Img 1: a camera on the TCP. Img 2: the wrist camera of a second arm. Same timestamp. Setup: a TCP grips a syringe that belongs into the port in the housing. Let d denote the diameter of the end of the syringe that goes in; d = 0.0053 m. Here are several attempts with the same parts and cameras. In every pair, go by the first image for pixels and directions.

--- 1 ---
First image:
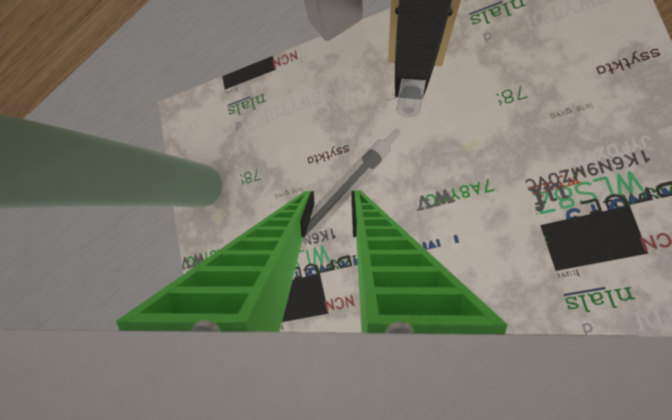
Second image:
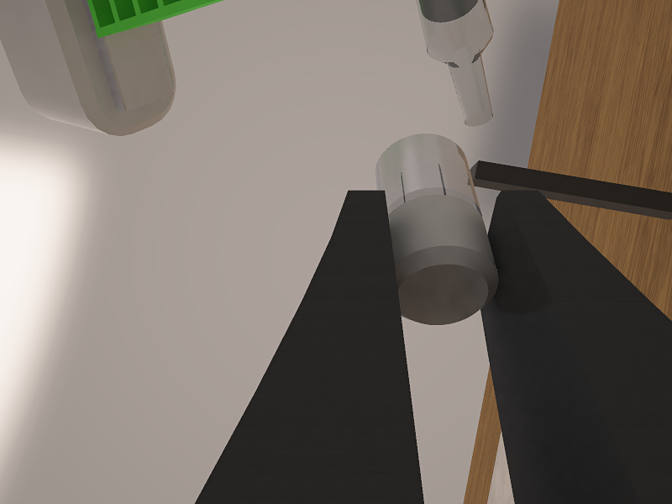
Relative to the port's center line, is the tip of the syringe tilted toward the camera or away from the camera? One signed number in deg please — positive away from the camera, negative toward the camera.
9
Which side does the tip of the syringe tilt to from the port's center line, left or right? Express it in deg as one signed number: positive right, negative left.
28
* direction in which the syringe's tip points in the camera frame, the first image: [0.65, -0.71, 0.26]

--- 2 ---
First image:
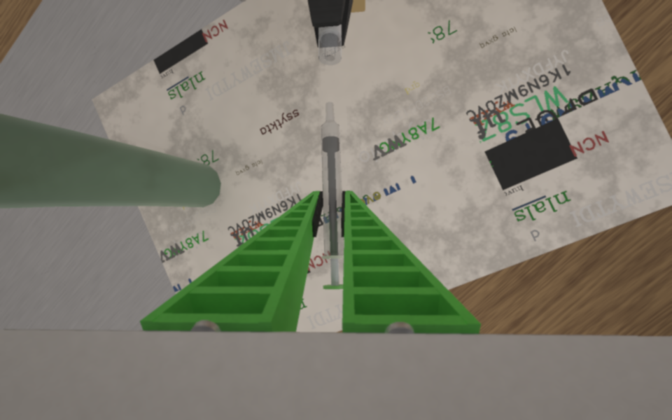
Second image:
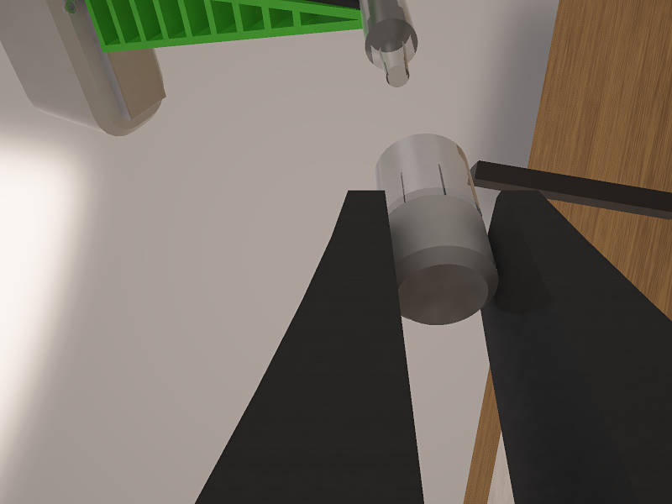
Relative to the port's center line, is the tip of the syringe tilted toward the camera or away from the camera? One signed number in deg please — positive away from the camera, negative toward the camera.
1
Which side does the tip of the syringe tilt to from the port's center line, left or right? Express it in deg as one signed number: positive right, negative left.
-2
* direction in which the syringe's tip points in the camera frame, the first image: [-0.03, -0.99, 0.17]

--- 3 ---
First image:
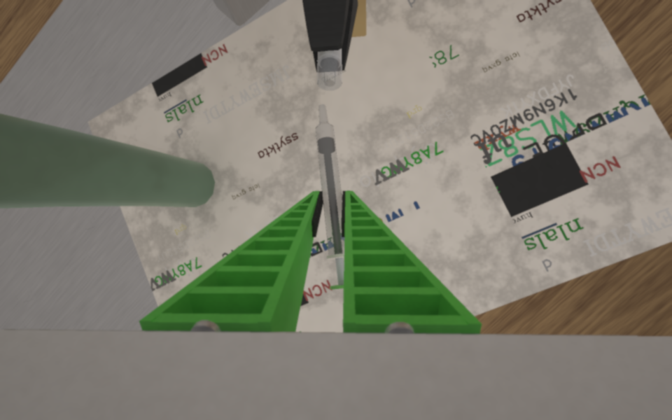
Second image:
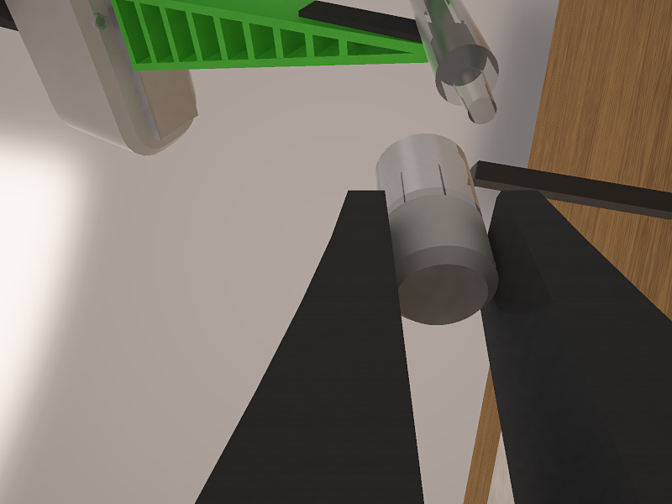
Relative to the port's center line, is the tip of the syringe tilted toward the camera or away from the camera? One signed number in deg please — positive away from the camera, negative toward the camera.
0
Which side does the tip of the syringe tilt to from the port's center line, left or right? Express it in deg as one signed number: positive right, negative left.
-7
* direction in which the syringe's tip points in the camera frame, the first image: [-0.11, -0.97, 0.21]

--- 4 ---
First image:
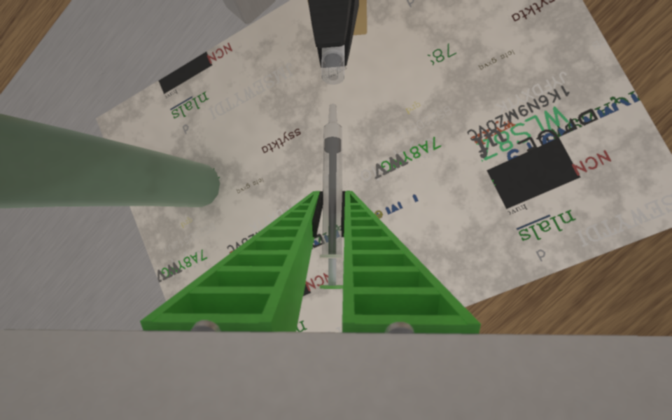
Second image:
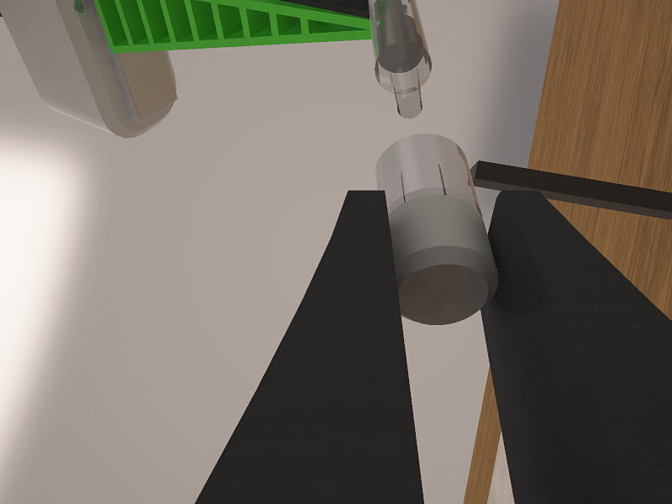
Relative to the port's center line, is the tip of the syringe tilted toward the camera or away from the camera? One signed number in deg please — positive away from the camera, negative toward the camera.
0
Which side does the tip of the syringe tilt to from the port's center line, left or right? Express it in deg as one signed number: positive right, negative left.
0
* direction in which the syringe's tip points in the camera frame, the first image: [0.00, -0.98, 0.21]

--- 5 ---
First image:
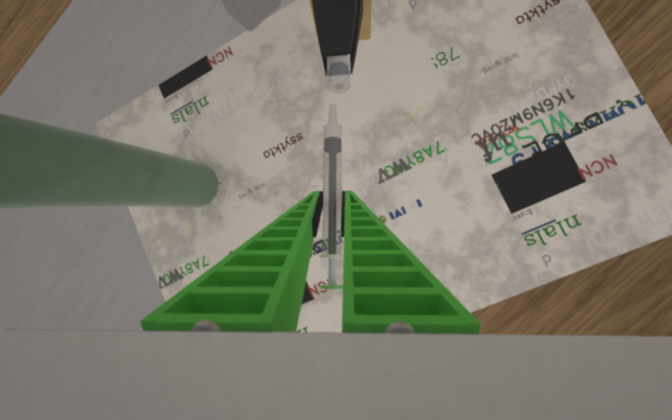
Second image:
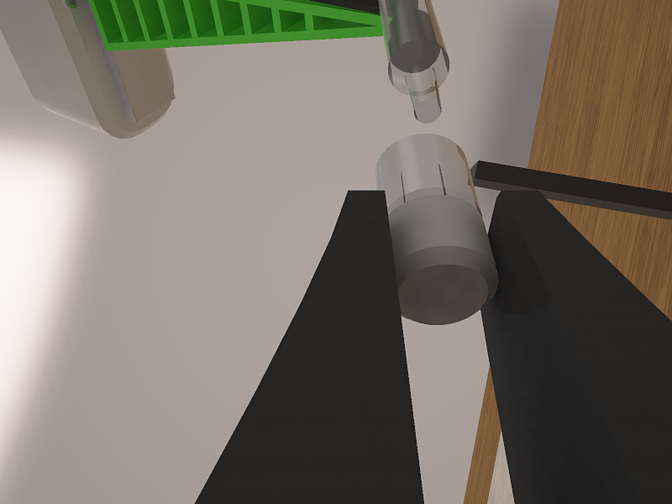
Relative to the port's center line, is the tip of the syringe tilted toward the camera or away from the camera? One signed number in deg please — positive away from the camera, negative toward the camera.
0
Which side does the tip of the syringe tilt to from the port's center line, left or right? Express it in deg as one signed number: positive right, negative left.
0
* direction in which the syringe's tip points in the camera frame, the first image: [0.00, -0.98, 0.21]

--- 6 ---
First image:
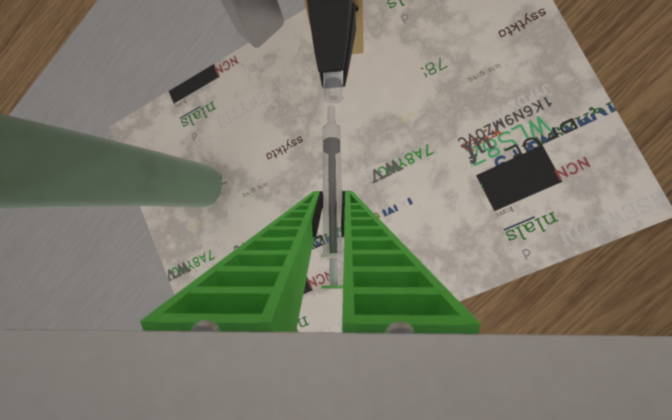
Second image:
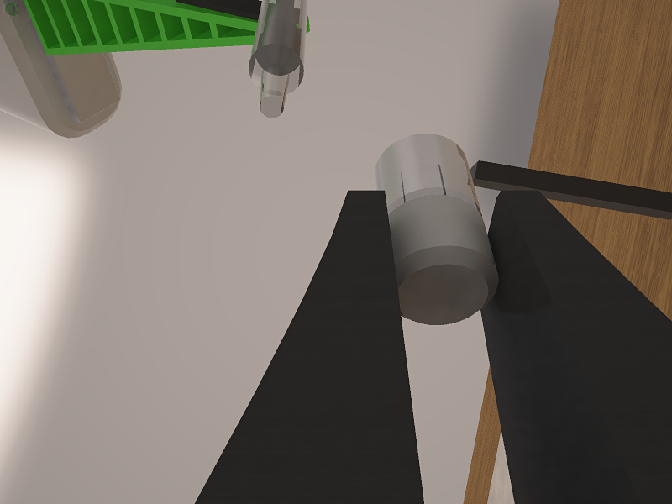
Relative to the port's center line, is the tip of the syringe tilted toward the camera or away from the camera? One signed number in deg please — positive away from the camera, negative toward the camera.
1
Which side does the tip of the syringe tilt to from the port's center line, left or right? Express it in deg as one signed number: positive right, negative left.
-1
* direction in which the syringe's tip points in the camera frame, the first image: [-0.02, -0.97, 0.23]
